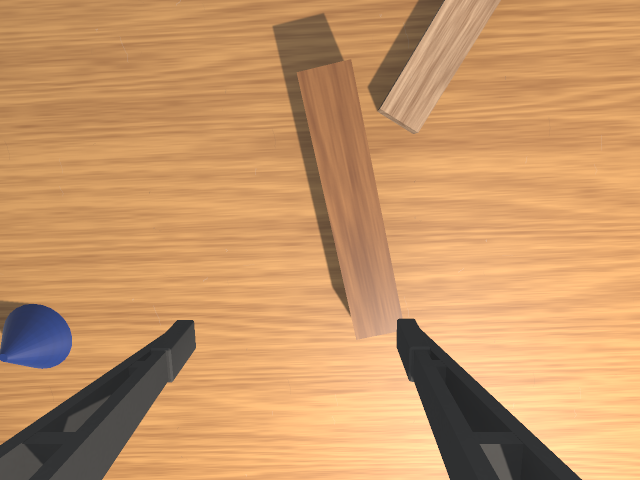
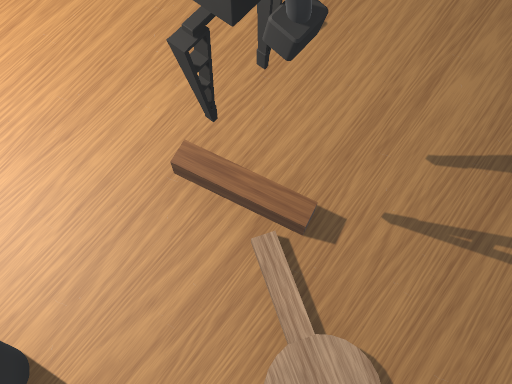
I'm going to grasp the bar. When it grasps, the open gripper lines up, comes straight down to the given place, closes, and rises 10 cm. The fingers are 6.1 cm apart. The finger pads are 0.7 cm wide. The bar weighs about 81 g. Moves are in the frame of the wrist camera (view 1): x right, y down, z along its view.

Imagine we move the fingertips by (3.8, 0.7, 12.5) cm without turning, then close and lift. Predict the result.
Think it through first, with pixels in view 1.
Open fingertips: (319, 299) and (420, 298)
Their height above the table: 2.1 cm
Way in: clear.
The fingers overlap it by 0.9 cm from their tips.
Width at the pads: 3.1 cm
Once gripped, the pads press on it about 10° from head-on.
Weight: about 81 g
Center of mass: (352, 205), 5.7 cm horizontally from the middle of where it's gripped
The pads can hold that.
Answer: It's held firmly, and lifts cleanly.

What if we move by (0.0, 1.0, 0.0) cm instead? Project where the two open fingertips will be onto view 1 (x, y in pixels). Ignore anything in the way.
(195, 367) and (396, 366)

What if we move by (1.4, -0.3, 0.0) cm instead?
(240, 322) and (441, 321)

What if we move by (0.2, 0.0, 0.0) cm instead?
(202, 334) and (403, 333)

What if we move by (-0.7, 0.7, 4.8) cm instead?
(213, 325) and (359, 324)

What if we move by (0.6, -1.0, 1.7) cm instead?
(227, 293) and (404, 292)

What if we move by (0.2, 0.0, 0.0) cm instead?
(203, 334) and (403, 333)

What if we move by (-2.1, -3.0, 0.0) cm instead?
(126, 237) and (326, 235)
